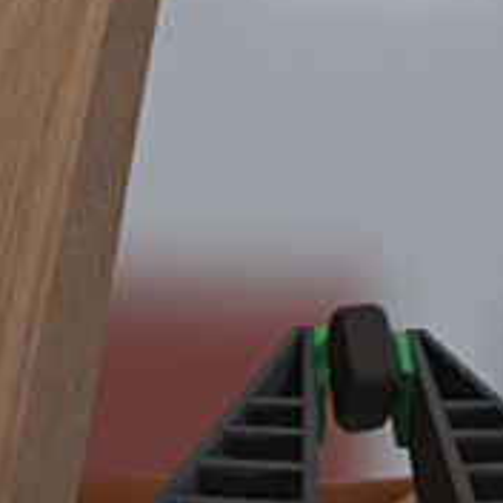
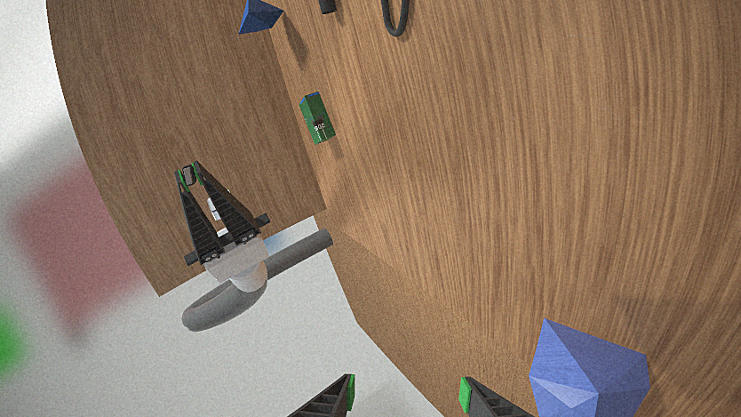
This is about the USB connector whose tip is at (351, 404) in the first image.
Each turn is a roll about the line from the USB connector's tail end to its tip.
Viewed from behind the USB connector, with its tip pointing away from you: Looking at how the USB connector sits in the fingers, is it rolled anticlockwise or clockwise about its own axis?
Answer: anticlockwise

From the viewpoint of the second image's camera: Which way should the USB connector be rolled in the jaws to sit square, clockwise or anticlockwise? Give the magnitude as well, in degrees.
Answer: 10° anticlockwise
